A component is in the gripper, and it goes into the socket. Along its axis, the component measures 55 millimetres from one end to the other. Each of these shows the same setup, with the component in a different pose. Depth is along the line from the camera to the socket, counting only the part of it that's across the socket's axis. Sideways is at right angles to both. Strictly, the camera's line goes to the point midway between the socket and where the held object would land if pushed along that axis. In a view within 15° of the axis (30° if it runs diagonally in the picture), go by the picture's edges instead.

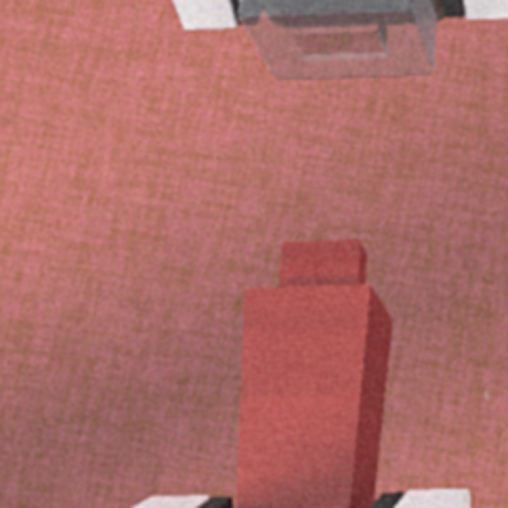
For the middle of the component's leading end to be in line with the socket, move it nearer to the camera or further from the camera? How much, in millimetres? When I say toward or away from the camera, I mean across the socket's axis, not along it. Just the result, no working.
0.0 mm

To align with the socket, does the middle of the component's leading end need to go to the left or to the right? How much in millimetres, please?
0.0 mm

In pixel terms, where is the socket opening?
[339, 47]

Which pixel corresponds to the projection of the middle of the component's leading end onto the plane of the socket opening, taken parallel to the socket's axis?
[339, 47]

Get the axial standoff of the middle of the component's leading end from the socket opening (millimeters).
24.6

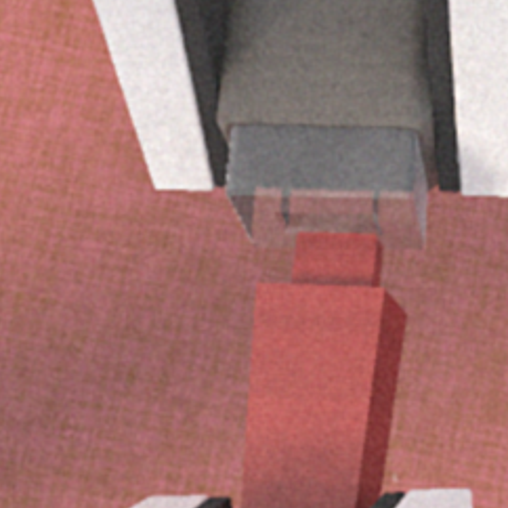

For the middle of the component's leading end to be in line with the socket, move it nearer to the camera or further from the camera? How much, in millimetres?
2.9 mm further

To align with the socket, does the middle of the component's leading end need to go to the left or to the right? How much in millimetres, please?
1.3 mm left

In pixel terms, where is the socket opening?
[329, 223]

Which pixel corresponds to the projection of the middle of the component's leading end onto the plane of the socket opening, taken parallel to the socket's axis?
[342, 213]

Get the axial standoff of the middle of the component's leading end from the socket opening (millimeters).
2.8

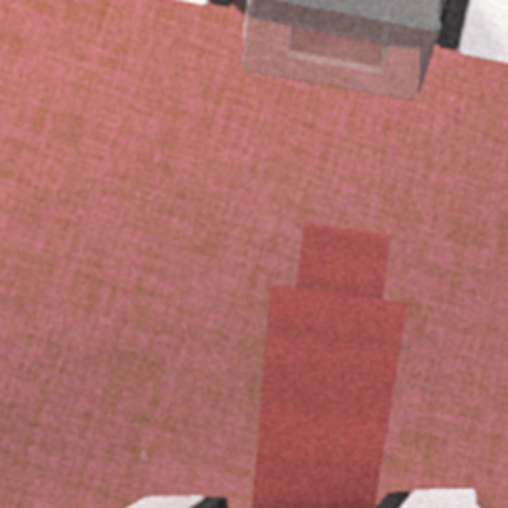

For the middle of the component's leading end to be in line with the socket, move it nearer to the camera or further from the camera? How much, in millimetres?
0.0 mm

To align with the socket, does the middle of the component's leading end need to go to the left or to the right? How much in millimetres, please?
1.9 mm left

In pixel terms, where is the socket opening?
[339, 51]

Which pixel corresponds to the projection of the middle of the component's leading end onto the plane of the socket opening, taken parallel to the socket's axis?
[357, 53]

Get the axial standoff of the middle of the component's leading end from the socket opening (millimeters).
21.6

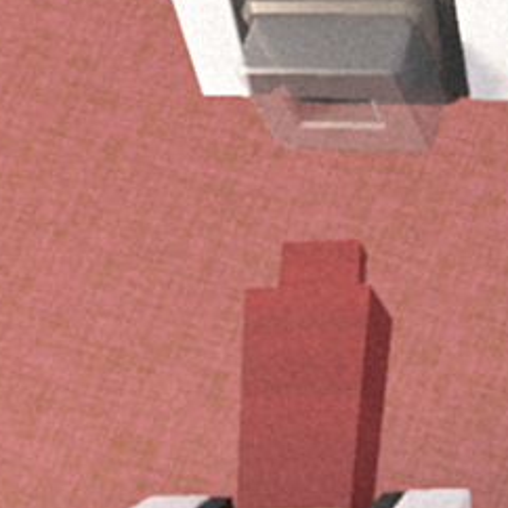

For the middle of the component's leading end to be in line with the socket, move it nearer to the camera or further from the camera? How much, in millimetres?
0.9 mm nearer

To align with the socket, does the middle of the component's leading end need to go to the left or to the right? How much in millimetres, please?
3.4 mm left

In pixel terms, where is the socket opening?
[334, 113]

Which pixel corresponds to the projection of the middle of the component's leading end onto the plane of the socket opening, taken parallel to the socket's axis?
[362, 128]

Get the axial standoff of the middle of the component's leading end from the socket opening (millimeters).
16.2

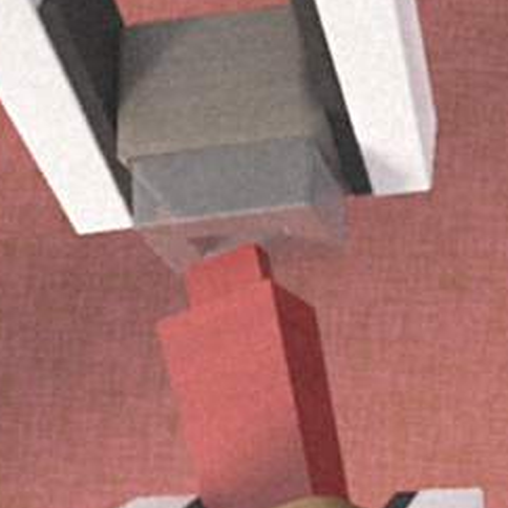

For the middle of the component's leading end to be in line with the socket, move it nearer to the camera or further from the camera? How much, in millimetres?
0.1 mm further

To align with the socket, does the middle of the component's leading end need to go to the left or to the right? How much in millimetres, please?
1.9 mm right

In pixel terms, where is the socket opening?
[243, 243]

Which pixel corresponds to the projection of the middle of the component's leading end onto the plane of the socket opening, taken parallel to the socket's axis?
[225, 242]

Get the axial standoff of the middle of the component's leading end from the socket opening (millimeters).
1.9

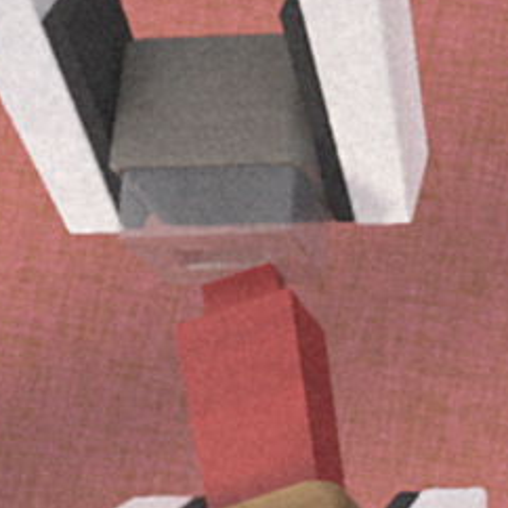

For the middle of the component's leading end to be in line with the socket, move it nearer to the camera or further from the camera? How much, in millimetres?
0.1 mm nearer

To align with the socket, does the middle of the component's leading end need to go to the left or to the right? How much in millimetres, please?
2.3 mm left

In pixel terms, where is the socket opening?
[223, 259]

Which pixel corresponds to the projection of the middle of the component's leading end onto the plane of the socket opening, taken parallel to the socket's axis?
[244, 262]

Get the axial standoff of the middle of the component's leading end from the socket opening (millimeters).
2.1

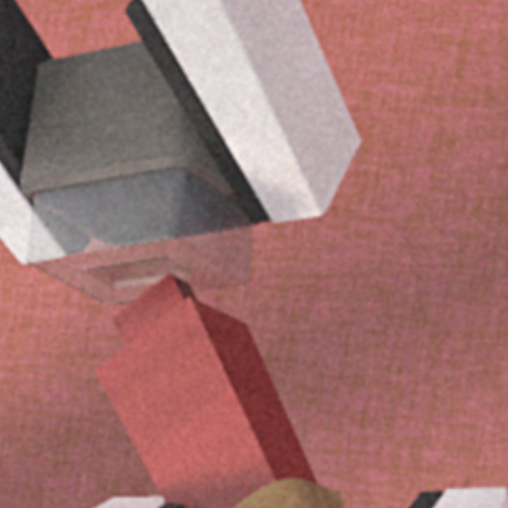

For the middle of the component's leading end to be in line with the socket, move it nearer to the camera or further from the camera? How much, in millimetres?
1.2 mm nearer

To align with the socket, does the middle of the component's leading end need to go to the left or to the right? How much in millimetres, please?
1.4 mm left

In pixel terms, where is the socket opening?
[139, 274]

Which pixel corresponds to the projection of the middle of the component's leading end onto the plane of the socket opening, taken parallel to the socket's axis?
[151, 280]

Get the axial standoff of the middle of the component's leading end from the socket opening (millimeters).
2.2
